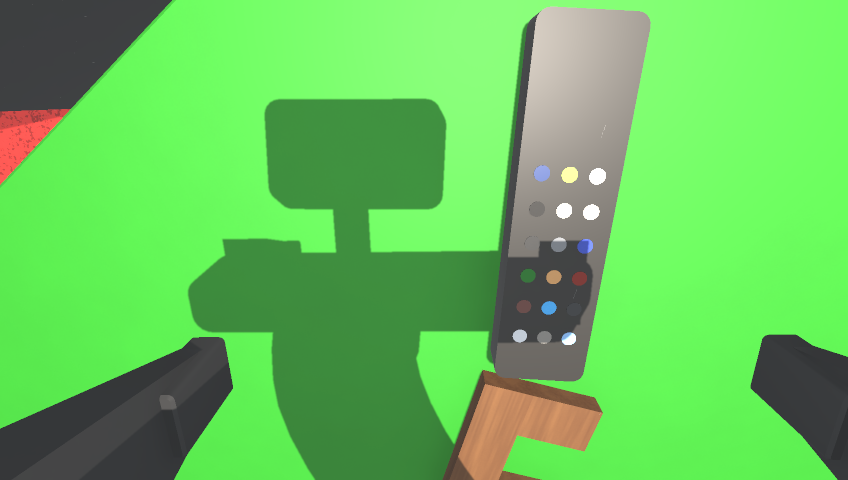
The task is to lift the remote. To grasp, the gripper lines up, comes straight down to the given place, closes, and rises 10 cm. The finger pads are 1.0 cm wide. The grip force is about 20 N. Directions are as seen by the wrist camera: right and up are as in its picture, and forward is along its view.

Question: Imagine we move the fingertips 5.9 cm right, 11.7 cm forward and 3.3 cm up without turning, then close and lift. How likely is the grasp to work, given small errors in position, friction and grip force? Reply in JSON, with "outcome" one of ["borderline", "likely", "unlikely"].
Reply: {"outcome": "likely"}

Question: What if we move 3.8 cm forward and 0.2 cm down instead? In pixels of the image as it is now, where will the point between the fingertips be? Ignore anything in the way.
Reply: [467, 334]

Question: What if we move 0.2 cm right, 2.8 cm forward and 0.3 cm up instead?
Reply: [480, 320]

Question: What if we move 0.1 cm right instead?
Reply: [492, 362]
